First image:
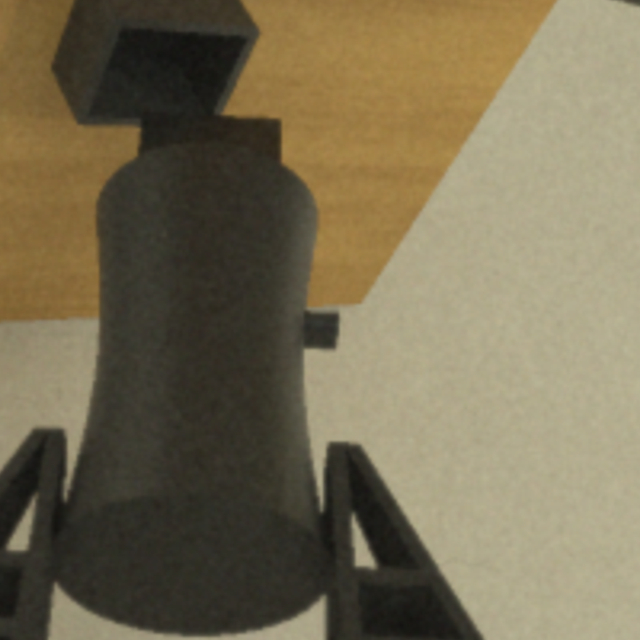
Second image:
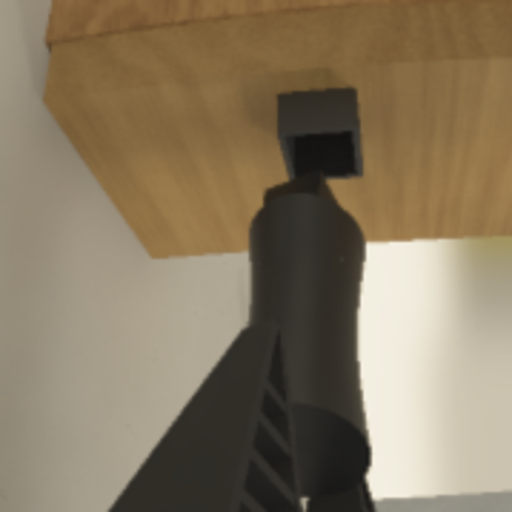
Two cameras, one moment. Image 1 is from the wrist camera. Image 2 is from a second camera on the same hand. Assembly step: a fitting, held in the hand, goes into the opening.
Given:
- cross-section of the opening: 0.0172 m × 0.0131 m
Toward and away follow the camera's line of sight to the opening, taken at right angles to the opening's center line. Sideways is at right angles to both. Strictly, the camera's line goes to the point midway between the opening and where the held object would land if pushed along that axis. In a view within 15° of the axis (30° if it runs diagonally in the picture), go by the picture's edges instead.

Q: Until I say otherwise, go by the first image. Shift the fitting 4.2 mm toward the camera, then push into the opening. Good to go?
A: Not yet. Tilt the fitting's back end 18.7 degrees right and 17.3 degrees away from the camera, pivoting on its tip. Twist it 18.9 degrees clockwise, as seen from its back end. Then make that move, and guide it straight in.
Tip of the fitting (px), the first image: (209, 154)
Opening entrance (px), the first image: (168, 76)
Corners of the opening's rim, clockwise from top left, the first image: (121, 27), (249, 36), (209, 120), (86, 116)
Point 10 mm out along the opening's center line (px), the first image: (199, 132)
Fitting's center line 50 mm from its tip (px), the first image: (194, 485)
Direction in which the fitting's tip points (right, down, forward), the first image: [0.04, -0.73, 0.68]
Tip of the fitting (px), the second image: (309, 207)
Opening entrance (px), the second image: (322, 156)
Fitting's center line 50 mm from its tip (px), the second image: (300, 404)
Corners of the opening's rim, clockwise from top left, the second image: (284, 136), (352, 130), (357, 174), (295, 179)
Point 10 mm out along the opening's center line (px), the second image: (324, 199)
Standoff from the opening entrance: 10.1 mm
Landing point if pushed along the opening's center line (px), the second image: (308, 164)
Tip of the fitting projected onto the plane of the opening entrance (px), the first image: (178, 98)

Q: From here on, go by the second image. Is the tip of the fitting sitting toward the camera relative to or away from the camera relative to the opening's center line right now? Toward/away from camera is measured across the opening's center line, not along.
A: Away
